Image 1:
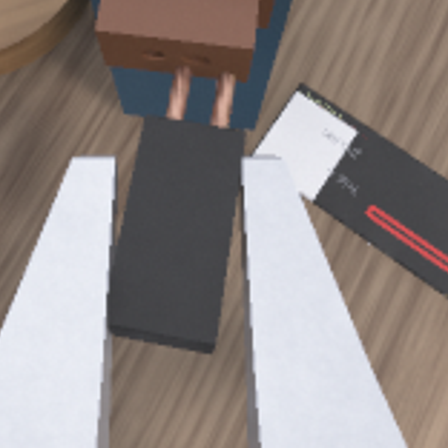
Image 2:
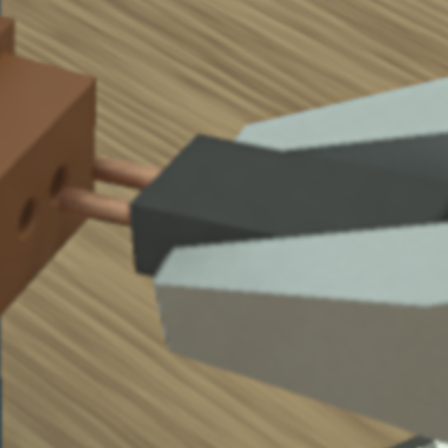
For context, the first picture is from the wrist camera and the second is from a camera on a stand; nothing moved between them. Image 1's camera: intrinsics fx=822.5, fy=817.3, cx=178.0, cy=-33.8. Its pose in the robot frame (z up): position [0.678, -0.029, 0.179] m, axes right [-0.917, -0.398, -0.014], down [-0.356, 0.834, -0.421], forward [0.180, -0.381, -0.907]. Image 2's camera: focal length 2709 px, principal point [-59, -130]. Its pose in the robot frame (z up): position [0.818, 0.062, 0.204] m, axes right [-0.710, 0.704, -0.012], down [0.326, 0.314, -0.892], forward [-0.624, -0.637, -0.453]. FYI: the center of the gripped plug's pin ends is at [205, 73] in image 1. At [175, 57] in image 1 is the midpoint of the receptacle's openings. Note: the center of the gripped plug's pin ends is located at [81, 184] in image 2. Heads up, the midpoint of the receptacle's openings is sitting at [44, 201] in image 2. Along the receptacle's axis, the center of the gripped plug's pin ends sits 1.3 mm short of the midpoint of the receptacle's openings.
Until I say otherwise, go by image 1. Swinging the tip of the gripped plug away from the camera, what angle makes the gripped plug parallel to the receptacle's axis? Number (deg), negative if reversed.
-7
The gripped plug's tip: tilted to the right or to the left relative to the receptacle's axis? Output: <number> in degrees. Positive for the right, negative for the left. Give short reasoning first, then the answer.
Tip at [205, 73]
20 mm back along its center line: [174, 247]
If it were straight, that would be at [183, 252]
The difference has a component of 9.5 px to the left
At about 9.58 px/mm, that's 9.5 / 9.58 = 1.0 mm
Its back end leans asin(1.0 / 20) = 3° that way, so its tip points to the right
=> 3
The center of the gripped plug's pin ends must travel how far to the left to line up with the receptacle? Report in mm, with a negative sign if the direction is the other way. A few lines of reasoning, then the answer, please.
Tip at [205, 73], receptacle at [175, 57]
Gap along the axis ≈ 1.3 mm
Pushed straight in, it lands at [206, 62]
Its miss has a component of 32.1 px to the right
Scale that way ≈ 8.59 px/mm
Offset = 32.1 / 8.59 = 3.7 mm
=> 3.7
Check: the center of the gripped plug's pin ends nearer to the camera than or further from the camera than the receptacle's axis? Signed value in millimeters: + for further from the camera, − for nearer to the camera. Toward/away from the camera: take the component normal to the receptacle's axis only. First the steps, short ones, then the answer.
Image 1: tip at [205, 73], receptacle at [175, 57]
Image 2: tip at [81, 184], receptacle at [44, 201]
Let g be the gap along the axis, d the offset away from image 1's camera, and s the offset to the right in image 1
s ≈ 3.7 mm
In image 1 it looks 1.2 mm out along the axis: 0.95 g + 0.31 d - 0.01 s = 1.2
In image 2 it looks -2.1 mm across the axis (down is positive): 0.82 d - 0.57 s = -2.1
Solving: g = 1.3 mm, d = 0.0 mm
=> 0.0
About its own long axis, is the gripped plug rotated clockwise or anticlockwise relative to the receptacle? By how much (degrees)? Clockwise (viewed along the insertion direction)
0°
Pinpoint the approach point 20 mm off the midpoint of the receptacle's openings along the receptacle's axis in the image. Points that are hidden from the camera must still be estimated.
[150, 234]
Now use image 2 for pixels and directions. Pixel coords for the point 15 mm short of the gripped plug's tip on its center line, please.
[257, 221]
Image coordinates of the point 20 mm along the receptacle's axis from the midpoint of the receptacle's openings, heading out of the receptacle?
[287, 274]
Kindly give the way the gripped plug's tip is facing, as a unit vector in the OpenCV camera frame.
[-0.84, -0.12, 0.53]
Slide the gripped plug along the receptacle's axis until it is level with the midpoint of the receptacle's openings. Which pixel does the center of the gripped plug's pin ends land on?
[66, 179]
